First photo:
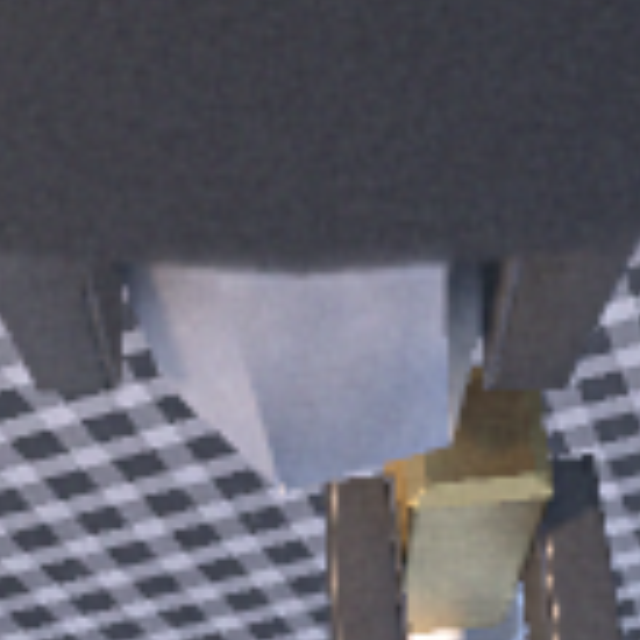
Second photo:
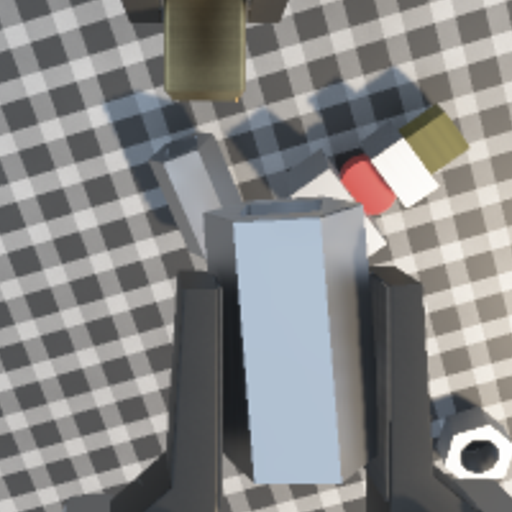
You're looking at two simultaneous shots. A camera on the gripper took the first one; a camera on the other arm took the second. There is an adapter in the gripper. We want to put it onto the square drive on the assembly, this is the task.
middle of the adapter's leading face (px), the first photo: [327, 335]
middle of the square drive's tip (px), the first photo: [474, 428]
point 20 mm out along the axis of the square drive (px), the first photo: [496, 337]
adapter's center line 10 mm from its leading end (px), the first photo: [317, 282]
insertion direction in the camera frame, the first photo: [0.01, 0.25, 0.97]
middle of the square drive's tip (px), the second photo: [204, 101]
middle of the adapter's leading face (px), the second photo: [281, 207]
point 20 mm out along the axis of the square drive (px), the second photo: [204, 223]
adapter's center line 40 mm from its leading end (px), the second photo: [301, 446]
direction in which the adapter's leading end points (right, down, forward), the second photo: [-0.08, -1.00, -0.02]
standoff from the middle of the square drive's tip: 17.7 mm
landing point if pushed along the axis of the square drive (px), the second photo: [281, 100]
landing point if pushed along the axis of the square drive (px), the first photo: [325, 416]

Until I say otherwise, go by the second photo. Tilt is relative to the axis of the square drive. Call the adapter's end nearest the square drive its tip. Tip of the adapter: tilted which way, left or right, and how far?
5° to the left

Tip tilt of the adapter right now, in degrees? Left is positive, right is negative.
+5°

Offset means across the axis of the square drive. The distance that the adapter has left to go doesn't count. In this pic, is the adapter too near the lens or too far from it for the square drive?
Too far

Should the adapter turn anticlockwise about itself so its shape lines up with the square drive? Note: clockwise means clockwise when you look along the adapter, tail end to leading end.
no
